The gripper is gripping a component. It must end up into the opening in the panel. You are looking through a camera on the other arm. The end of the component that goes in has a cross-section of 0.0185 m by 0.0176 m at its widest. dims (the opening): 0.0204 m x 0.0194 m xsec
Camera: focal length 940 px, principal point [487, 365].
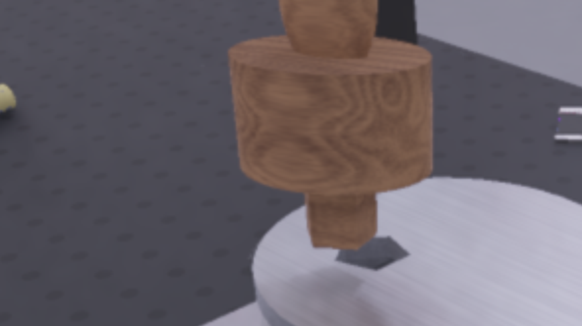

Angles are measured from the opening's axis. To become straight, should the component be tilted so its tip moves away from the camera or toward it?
It should be tilted so its tip moves away from the camera.

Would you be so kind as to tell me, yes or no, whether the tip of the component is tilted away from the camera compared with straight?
No

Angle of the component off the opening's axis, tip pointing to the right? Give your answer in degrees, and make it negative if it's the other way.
0

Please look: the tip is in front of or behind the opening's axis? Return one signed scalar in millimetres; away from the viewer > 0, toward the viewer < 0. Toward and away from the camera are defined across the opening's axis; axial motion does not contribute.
-7.1

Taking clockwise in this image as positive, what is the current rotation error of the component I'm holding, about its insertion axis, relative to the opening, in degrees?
-20°

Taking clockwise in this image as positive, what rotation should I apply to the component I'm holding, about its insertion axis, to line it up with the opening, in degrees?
+20°

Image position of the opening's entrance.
[371, 252]

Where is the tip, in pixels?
[340, 237]

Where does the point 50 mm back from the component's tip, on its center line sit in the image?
[329, 35]

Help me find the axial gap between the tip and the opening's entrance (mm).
8.2 mm

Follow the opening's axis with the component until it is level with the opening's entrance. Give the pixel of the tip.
[342, 265]
